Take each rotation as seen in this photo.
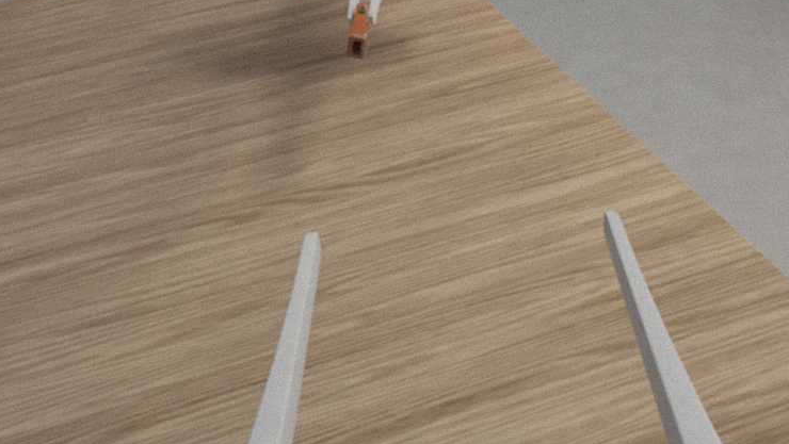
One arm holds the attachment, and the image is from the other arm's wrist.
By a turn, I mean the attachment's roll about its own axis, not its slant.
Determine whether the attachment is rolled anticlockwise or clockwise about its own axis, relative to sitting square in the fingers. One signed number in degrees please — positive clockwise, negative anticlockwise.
16
